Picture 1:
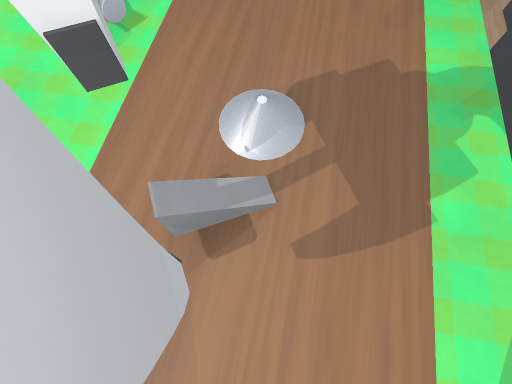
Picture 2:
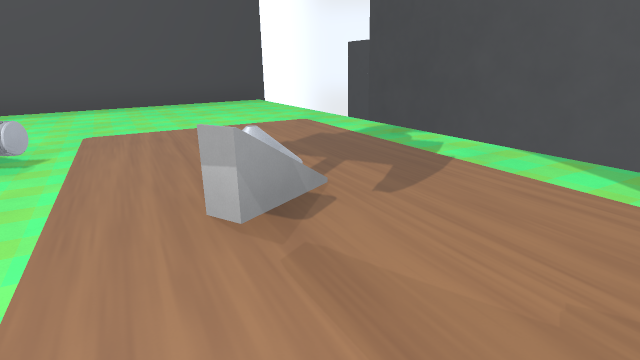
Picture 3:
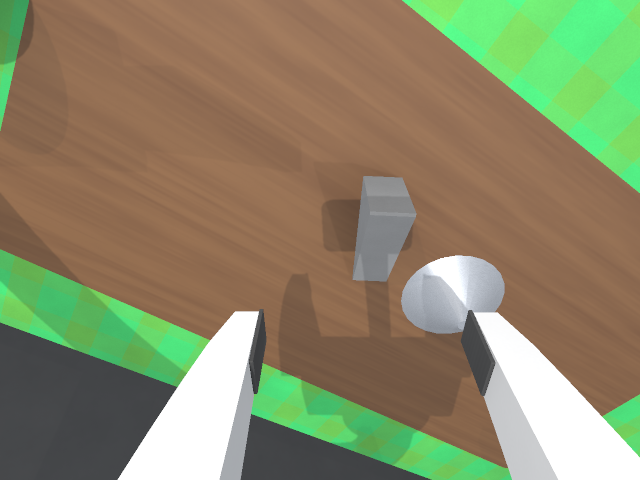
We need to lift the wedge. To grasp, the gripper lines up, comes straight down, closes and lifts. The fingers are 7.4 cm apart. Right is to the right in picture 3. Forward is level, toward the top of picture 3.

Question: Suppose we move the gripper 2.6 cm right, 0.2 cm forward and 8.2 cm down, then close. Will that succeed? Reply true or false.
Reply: true

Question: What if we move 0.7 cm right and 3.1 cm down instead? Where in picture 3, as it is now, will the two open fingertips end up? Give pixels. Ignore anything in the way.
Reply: (290, 274) and (459, 275)

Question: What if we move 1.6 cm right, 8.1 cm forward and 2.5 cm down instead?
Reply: (307, 81) and (542, 80)

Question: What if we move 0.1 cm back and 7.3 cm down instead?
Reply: (283, 228) and (423, 228)

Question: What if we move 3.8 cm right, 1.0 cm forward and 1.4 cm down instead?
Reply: (366, 281) and (558, 282)

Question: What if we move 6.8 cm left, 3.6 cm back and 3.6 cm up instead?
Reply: (65, 470) and (277, 472)

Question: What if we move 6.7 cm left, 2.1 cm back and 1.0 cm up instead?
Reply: (90, 379) and (283, 381)

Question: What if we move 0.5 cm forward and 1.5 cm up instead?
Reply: (258, 344) and (480, 346)

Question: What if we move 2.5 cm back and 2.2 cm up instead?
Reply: (262, 419) and (468, 421)
